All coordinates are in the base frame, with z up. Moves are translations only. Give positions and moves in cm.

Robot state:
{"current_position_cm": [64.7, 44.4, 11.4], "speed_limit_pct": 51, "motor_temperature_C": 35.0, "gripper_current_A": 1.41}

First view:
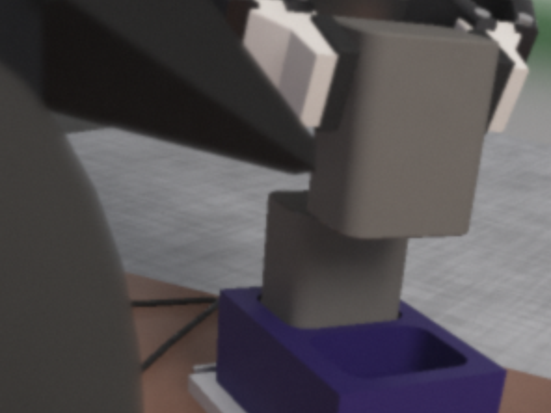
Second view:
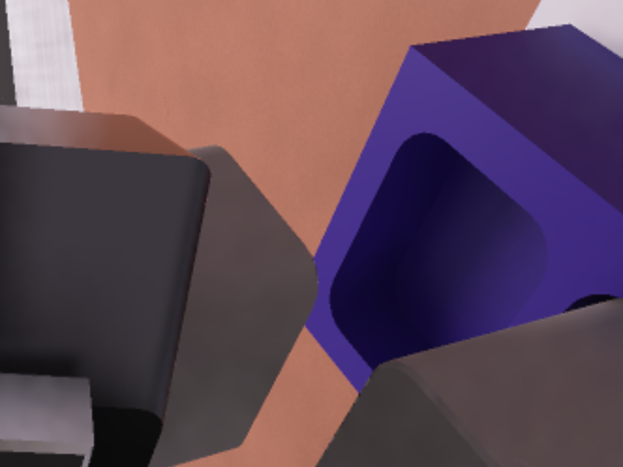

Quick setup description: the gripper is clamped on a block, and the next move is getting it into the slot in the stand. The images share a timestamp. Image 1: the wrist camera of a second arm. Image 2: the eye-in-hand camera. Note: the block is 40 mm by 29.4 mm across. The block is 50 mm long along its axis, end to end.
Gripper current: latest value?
1.41 A
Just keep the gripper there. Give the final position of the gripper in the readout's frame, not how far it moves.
[64.7, 44.4, 11.4]
